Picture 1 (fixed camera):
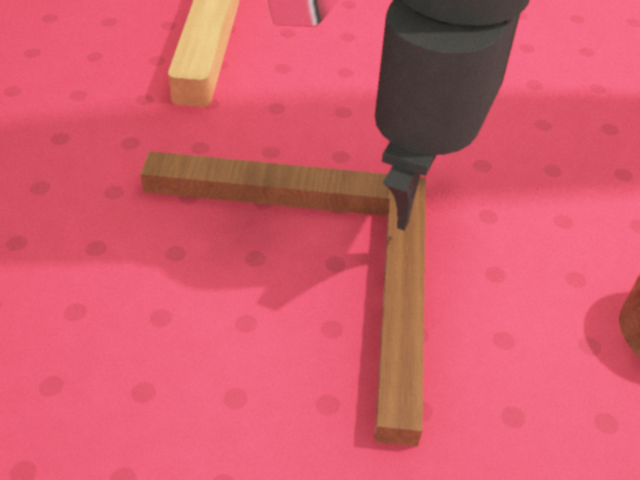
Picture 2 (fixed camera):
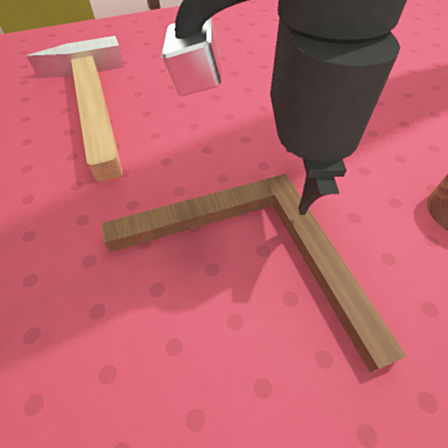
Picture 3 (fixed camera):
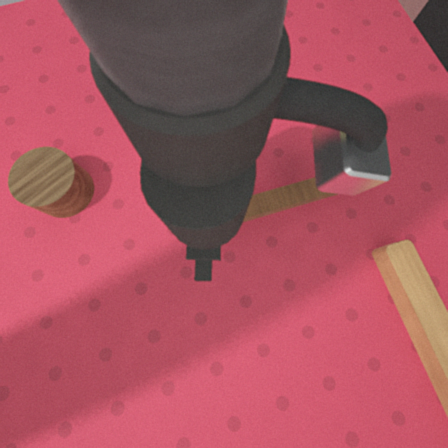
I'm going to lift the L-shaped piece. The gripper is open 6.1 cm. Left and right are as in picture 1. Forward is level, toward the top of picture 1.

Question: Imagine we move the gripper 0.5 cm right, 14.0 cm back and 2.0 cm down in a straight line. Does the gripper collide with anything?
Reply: Yes.
